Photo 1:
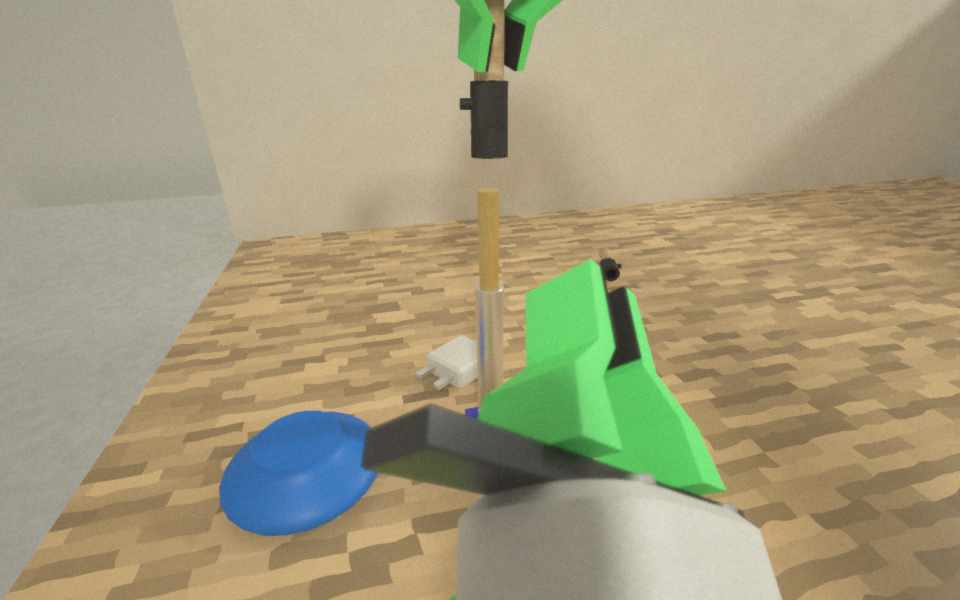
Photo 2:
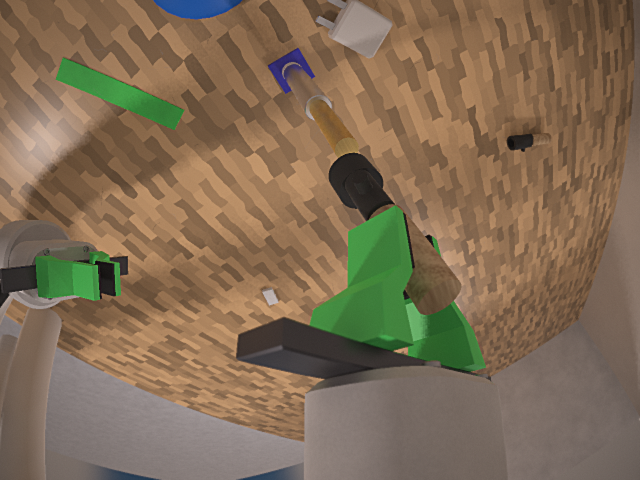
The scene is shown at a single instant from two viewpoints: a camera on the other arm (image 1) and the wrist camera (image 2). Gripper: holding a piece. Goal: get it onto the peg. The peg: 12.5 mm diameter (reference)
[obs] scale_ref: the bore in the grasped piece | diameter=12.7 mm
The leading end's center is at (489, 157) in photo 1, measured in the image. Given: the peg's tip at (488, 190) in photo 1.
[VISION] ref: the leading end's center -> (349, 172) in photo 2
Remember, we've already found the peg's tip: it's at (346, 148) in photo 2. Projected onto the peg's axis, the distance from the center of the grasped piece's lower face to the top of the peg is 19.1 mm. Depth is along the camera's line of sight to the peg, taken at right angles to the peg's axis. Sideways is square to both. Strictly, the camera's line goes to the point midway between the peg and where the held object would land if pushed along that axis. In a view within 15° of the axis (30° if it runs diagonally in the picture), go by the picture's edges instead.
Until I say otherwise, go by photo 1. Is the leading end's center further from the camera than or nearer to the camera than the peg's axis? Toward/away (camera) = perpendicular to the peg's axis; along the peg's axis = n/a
nearer
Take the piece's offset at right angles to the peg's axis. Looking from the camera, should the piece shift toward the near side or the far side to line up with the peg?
Far side
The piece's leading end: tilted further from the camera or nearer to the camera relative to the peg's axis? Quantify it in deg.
nearer, 4 degrees
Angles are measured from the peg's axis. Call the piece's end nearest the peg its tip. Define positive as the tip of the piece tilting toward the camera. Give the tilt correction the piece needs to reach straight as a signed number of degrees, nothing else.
-4
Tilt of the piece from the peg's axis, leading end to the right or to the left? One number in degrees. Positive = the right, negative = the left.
0
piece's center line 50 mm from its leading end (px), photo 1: (489, 54)
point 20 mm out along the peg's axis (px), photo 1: (487, 154)
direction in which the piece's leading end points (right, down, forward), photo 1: [0.01, 0.93, 0.37]
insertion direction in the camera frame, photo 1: [0.02, 0.90, 0.44]
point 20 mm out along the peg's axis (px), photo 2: (359, 168)
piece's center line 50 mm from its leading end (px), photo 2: (401, 242)
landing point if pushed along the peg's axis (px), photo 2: (337, 153)
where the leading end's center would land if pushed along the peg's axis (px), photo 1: (489, 192)
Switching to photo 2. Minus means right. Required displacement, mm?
-5.0 mm
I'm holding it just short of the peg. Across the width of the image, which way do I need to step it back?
To the right.
